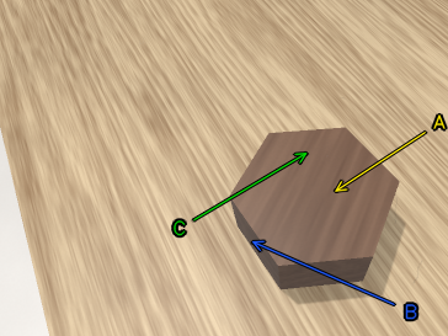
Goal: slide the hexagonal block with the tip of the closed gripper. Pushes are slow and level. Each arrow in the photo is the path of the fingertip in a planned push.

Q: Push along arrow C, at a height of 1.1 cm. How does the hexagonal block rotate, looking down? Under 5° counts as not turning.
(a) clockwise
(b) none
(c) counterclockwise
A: a
